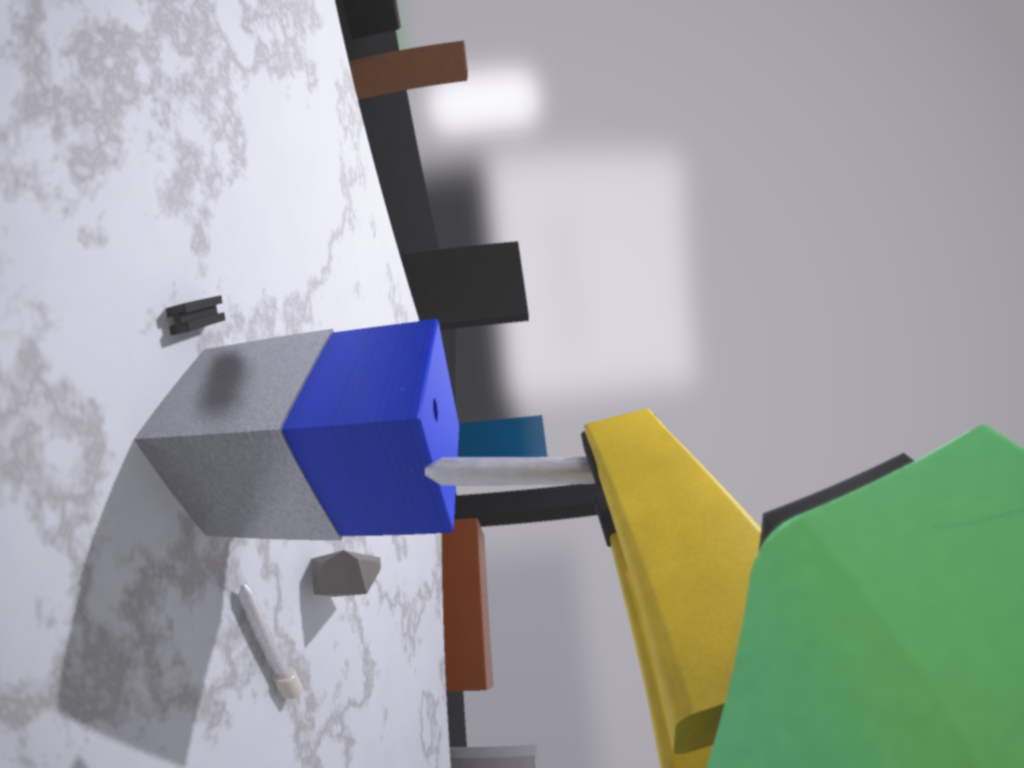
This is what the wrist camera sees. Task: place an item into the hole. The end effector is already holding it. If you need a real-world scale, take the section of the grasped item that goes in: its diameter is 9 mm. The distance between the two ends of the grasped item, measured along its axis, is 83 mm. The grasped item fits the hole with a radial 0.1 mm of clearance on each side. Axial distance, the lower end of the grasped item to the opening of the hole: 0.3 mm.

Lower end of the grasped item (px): [425, 471]
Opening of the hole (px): [435, 409]
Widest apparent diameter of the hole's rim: 24 px
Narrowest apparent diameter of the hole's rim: 4 px
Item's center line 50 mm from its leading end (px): [582, 470]
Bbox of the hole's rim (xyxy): [432, 397, 437, 421]
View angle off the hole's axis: 79 degrees
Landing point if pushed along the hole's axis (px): [424, 471]
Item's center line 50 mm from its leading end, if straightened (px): [583, 456]
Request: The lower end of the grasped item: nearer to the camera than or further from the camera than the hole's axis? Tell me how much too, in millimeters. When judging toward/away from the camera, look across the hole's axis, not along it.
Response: Nearer, 28 mm
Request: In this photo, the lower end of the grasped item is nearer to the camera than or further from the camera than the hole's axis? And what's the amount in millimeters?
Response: Nearer, 28 mm
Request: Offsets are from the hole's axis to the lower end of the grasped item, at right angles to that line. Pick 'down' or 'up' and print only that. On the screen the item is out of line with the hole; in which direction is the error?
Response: down
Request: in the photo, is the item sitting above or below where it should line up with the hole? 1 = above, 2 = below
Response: 2
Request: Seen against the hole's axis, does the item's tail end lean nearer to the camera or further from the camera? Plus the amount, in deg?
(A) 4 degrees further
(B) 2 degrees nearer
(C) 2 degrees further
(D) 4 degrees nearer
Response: A
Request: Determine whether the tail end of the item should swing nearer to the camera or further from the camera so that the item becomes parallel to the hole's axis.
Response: Nearer
